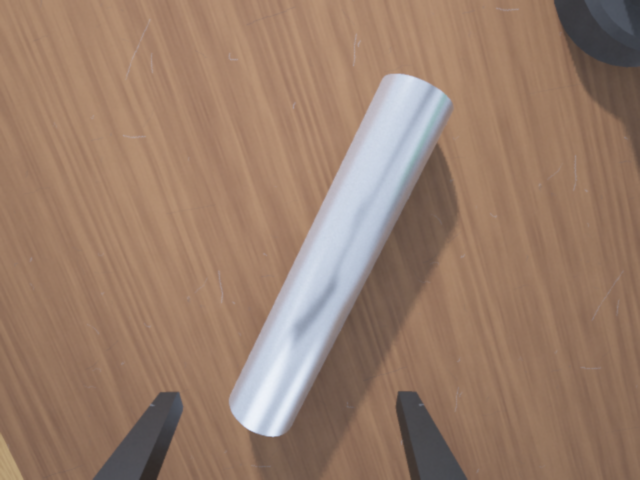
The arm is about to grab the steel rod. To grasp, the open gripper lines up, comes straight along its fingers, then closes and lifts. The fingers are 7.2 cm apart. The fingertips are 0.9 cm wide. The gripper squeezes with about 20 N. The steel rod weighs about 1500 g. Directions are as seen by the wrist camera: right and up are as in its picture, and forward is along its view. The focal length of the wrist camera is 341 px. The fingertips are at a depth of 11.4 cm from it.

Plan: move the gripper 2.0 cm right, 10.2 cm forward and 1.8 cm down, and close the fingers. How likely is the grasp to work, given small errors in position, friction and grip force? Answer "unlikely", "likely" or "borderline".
unlikely

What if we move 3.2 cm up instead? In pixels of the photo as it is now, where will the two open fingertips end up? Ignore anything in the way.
(181, 302) and (396, 301)
